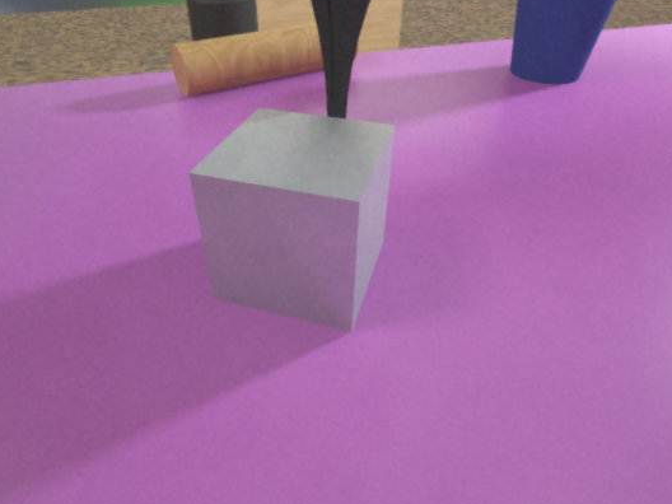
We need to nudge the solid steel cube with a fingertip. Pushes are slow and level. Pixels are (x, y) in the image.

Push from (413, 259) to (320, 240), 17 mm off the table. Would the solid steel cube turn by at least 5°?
No.
